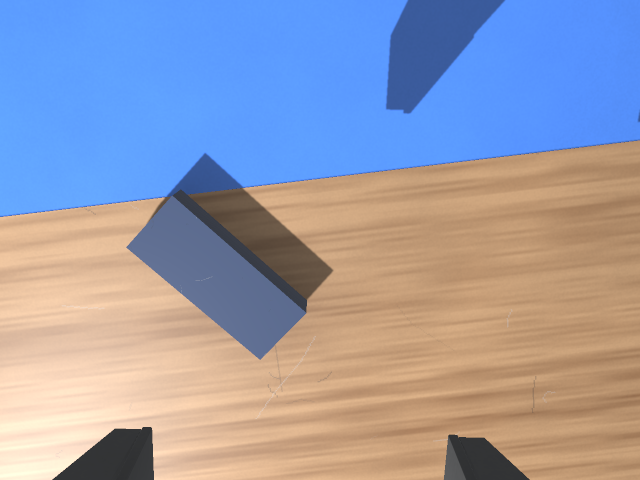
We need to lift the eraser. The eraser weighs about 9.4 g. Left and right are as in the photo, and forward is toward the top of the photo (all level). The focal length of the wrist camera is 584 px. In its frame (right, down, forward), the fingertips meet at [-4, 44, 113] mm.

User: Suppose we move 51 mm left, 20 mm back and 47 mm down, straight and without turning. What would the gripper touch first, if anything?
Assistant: Nothing

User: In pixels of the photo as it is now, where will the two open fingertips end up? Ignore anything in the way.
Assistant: [19, 425] and [221, 430]

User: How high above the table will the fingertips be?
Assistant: 27 mm
